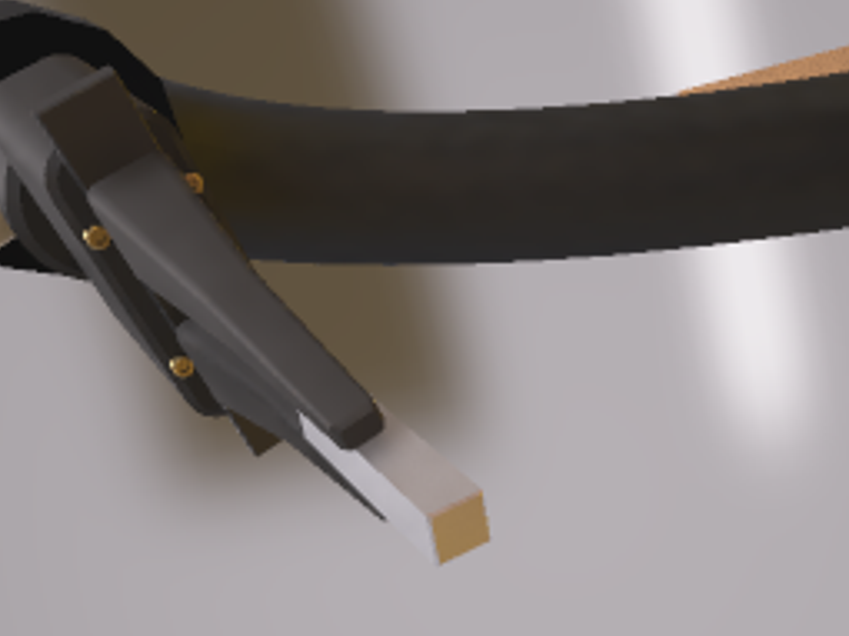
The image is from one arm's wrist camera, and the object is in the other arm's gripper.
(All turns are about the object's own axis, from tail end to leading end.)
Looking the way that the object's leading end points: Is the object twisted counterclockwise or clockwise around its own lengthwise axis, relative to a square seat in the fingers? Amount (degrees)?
counterclockwise, 14°

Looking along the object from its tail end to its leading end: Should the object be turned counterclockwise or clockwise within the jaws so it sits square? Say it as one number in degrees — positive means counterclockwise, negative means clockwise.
-14

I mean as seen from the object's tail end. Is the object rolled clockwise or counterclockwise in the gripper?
counterclockwise

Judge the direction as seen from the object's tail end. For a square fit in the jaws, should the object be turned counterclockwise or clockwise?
clockwise
